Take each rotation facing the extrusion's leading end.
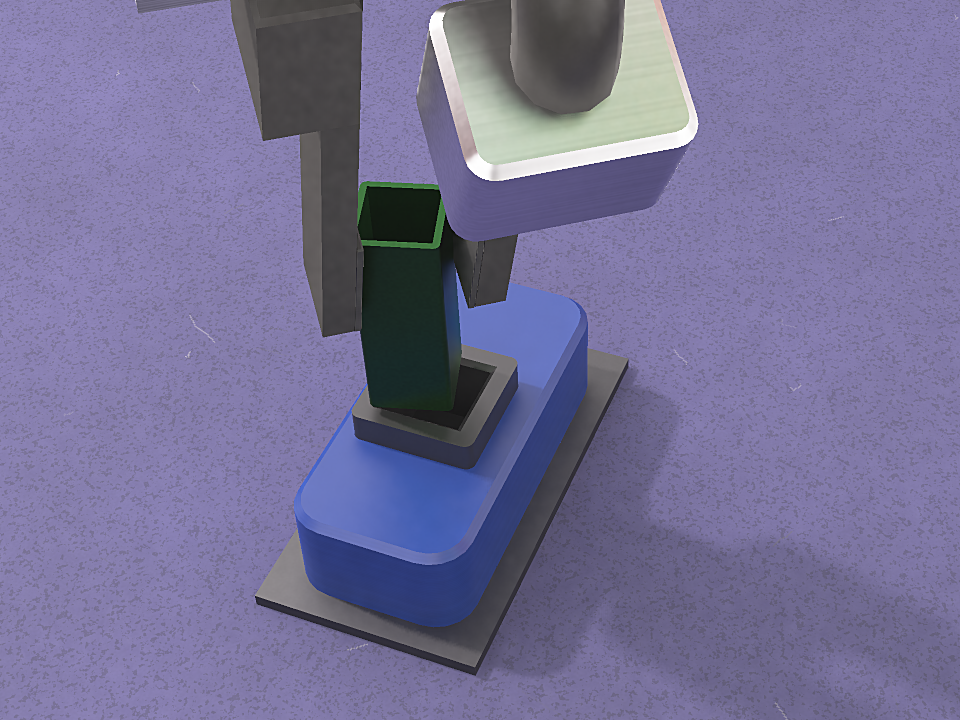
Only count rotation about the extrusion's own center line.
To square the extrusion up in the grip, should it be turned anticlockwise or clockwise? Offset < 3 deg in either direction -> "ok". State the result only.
clockwise
